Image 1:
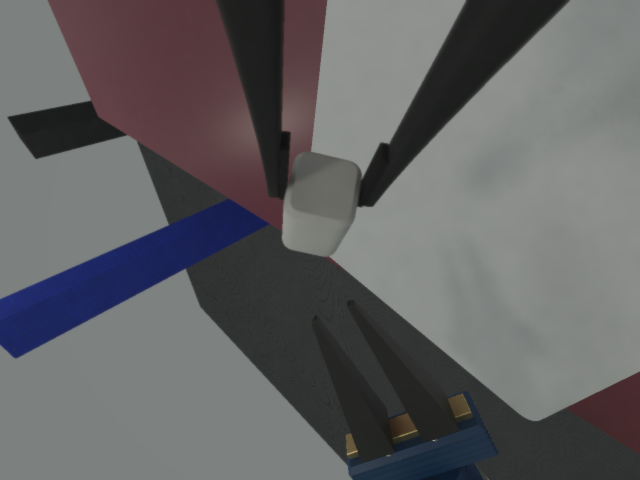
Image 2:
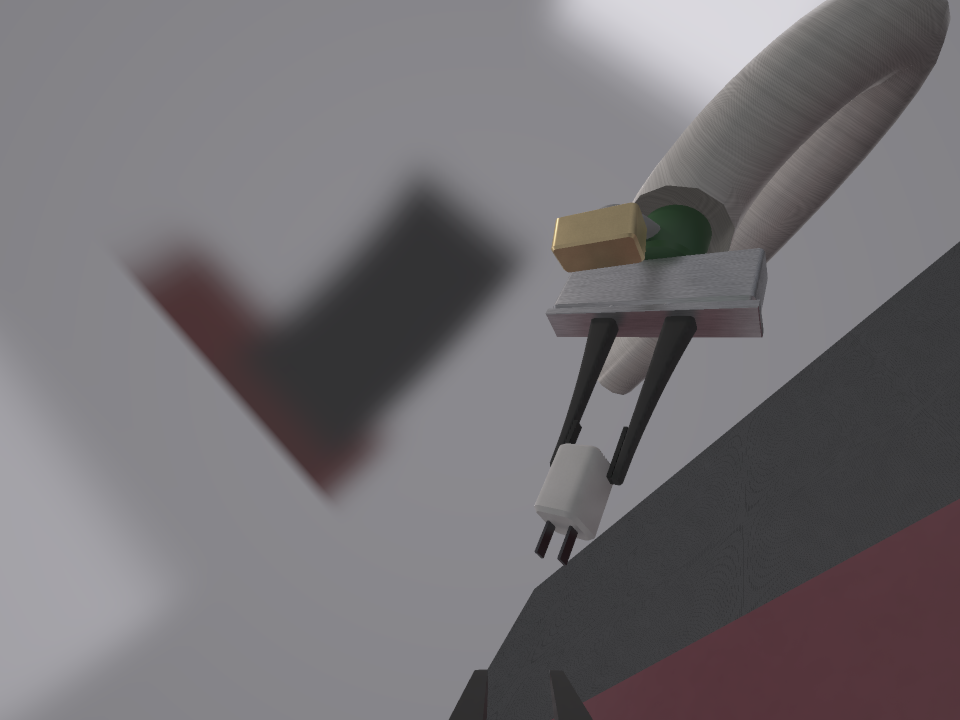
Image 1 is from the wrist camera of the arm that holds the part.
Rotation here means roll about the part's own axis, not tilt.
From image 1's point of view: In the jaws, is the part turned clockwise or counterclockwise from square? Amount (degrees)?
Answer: 8 degrees clockwise

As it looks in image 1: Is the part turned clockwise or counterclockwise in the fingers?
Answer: clockwise
